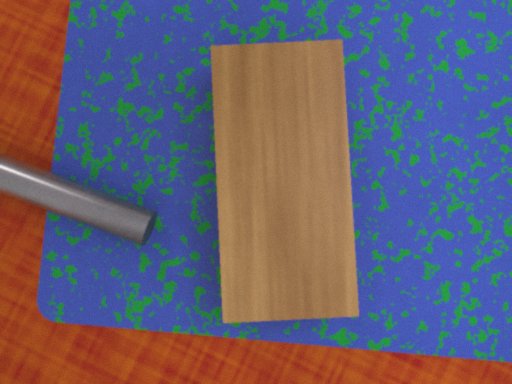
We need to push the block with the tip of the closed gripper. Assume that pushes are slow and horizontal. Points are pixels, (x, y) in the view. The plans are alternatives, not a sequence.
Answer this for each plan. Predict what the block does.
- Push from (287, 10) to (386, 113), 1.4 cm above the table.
It slides, and turns clockwise by about 35° (seen from above).
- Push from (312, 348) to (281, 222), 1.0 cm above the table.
It slides along with almost no turn.
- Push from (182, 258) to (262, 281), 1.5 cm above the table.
It slides, and turns counterclockwise by about 25° (seen from above).
